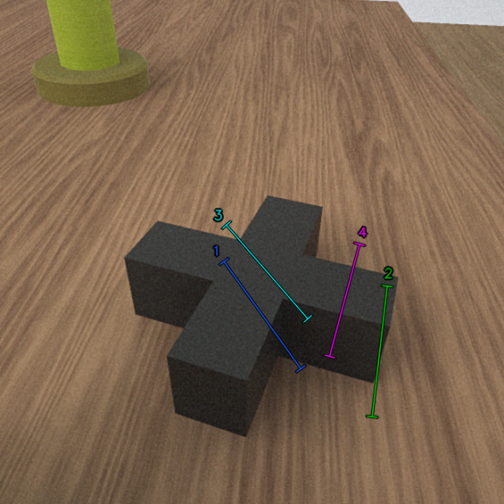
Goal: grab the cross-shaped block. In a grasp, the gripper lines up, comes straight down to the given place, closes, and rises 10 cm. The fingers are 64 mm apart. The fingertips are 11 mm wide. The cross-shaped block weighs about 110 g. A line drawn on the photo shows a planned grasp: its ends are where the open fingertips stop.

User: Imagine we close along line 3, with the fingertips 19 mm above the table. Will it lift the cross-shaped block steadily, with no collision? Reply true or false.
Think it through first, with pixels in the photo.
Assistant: Open fingertips: (226, 225) and (307, 318)
Way in: a finger hits the cross-shaped block at (297, 302).
Answer: false
